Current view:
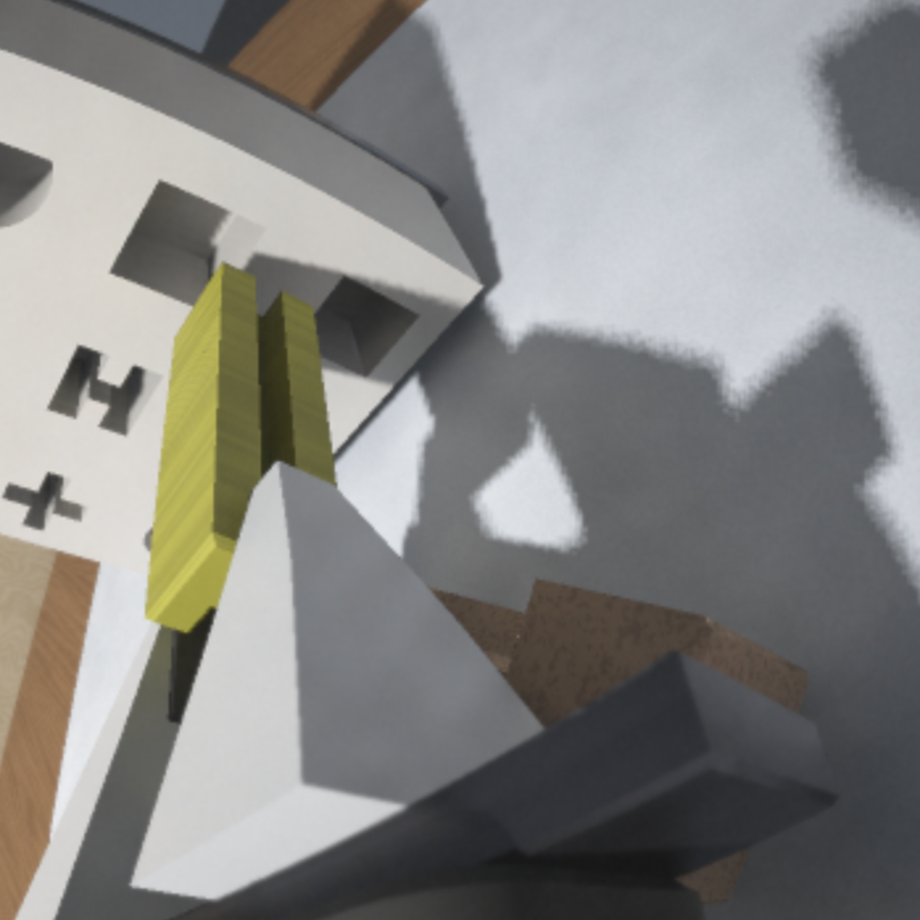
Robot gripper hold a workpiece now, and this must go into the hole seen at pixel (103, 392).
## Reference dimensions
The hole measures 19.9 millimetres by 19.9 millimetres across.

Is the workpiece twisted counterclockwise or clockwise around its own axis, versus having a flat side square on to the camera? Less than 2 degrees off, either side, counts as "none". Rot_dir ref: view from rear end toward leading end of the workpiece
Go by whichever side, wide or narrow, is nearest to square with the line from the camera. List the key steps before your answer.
Across its leading end, its midline runs from [202, 299] to [281, 337]
Square to the camera, that would run from [197, 318] to [287, 318]
So it's rolled about 30° clockwise
Answer: clockwise

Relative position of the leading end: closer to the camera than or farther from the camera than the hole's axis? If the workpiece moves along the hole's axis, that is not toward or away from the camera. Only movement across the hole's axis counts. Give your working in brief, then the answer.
Leading end at [242, 318], hole at [103, 392]
Gap along the axis ≈ 6.3 mm
Pushed straight in, it lands at [240, 301]
Its miss has a component of 93.2 px closer to the camera
Scale that way ≈ 3.82 px/mm
Offset = 93.2 / 3.82 = 24.4 mm
Answer: closer

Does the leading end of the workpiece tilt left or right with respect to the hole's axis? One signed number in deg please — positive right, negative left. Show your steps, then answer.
Leading end at [242, 318]
50 mm back along its center line: [243, 500]
If it were straight, that would be at [262, 508]
The difference has a component of 20.2 px left
At about 6.79 px/mm, that's 20.2 / 6.79 = 3.0 mm
Its rear end leans asin(3.0 / 50) = 3° that way, so its leading end points right
Answer: +3

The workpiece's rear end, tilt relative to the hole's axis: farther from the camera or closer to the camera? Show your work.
Leading end at [242, 318]
50 mm back along its center line: [243, 500]
If it were straight, that would be at [262, 508]
The difference has a component of 7.5 px closer to the camera
At about 4.64 px/mm, that's 7.5 / 4.64 = 1.6 mm
Its rear end leans asin(1.6 / 50) = 2° that way, so its leading end points farther from the camera
Answer: closer
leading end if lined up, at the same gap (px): [101, 411]
